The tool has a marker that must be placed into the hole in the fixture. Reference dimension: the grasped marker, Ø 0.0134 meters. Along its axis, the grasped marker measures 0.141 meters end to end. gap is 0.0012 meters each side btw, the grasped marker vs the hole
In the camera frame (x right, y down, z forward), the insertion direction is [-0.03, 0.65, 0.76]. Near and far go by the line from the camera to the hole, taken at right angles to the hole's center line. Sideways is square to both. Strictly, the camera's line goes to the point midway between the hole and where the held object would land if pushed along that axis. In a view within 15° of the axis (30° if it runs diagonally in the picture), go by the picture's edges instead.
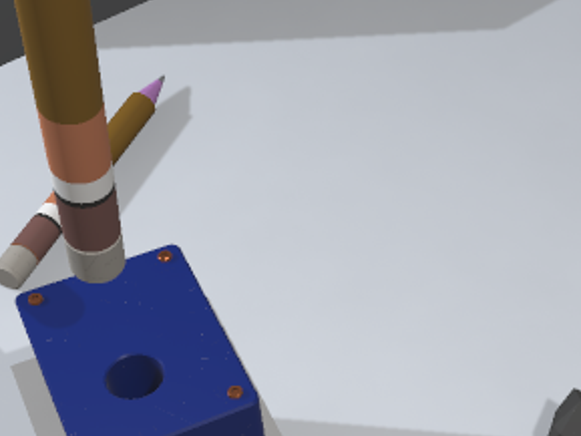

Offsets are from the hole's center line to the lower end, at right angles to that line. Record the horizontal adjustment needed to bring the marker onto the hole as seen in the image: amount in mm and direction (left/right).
1.1 mm right
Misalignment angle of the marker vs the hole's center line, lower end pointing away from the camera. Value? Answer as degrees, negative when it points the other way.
11.1
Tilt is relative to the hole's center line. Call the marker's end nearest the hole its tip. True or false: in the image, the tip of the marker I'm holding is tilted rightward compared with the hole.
False
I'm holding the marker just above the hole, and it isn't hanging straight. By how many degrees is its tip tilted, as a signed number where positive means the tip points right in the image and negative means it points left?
-3.6°
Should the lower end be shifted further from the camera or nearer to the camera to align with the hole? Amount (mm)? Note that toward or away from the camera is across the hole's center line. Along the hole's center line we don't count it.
0.8 mm nearer
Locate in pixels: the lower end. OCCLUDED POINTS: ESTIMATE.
(97, 263)
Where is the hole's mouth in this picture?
(134, 375)
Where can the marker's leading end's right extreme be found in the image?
(121, 258)
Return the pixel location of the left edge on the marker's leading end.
(74, 268)
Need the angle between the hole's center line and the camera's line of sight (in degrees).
40.5
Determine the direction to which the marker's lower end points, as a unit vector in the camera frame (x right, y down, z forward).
[-0.16, 0.52, 0.84]
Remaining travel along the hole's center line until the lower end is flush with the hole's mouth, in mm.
43.9 mm
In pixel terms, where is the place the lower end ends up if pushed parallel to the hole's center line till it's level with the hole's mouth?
(129, 374)
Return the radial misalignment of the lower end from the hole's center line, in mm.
1.4
